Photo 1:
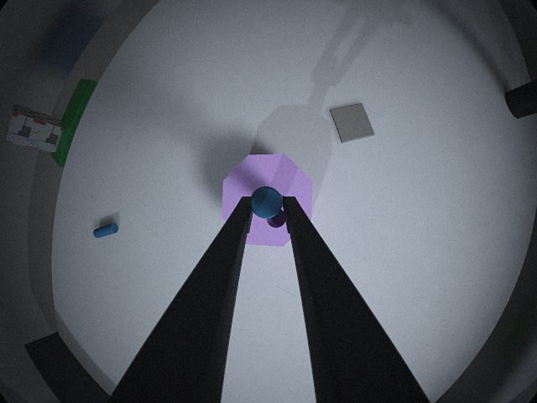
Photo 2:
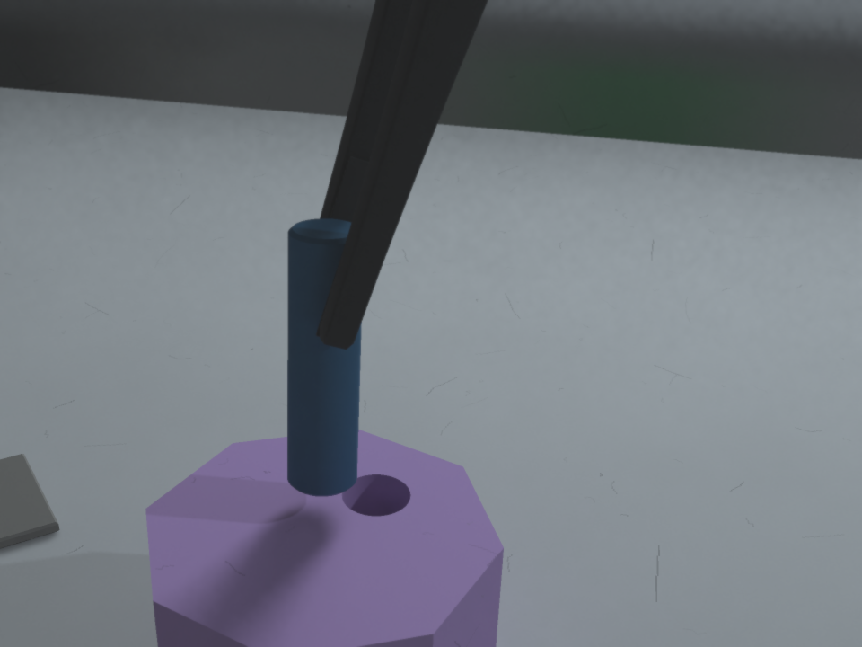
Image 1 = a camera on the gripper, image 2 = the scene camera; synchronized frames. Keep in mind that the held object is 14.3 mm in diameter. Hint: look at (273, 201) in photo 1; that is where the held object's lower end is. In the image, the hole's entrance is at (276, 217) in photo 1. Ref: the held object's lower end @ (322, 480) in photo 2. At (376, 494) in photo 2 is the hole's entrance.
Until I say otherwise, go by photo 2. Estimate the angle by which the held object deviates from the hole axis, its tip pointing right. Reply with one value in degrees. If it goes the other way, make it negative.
-1

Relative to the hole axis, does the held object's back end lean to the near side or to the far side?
Far side

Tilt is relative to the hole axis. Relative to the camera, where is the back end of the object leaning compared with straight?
Away from the camera

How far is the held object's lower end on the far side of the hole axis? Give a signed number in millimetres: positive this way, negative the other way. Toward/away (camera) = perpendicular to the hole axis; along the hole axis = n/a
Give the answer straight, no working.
-3.3

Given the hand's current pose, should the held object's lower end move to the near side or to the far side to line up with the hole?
Far side

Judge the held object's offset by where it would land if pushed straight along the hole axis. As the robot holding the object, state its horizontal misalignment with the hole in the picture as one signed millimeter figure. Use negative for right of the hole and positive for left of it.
+11.2 mm
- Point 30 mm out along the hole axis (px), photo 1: (268, 219)
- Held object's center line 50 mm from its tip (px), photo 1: (266, 202)
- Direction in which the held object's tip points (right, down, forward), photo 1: [0.09, -0.01, 1.00]
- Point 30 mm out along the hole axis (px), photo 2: (377, 372)
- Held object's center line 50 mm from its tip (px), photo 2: (325, 249)
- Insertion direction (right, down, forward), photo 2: [-0.03, 0.88, 0.47]
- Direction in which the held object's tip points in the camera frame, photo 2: [-0.05, 0.93, 0.38]
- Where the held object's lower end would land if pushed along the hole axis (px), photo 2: (322, 505)
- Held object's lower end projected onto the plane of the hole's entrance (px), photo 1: (275, 201)

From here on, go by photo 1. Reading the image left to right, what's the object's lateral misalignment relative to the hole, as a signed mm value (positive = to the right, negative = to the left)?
-0.7 mm

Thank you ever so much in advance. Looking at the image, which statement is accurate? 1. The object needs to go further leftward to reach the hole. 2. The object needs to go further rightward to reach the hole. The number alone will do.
2
